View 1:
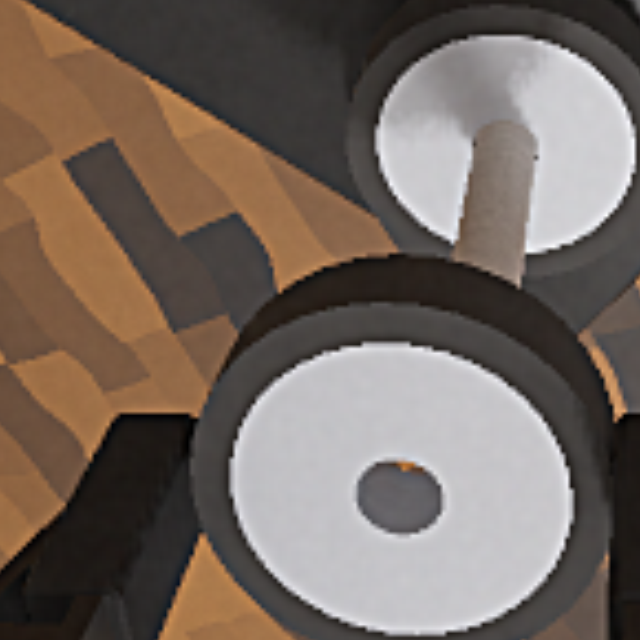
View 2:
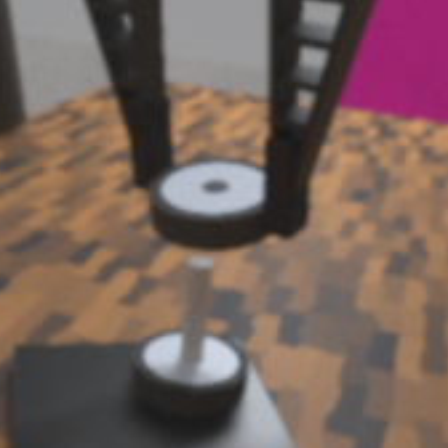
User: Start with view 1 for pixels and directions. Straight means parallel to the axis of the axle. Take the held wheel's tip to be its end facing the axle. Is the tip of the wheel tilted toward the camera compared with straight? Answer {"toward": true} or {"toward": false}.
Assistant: {"toward": false}

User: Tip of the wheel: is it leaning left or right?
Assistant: Right.

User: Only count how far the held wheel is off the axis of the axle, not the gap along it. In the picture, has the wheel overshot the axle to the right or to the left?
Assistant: It has overshot to the left.

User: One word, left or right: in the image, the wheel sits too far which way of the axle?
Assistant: left

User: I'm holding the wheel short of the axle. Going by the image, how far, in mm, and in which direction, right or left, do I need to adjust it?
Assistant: 4.5 mm, right
